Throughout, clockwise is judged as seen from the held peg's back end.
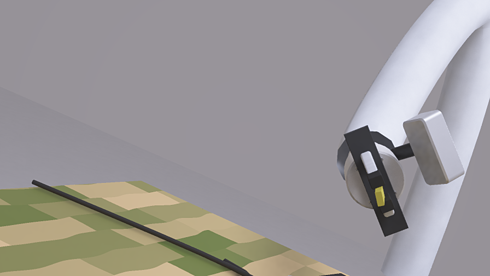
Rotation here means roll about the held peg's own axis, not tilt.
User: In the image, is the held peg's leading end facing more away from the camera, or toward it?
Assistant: Toward
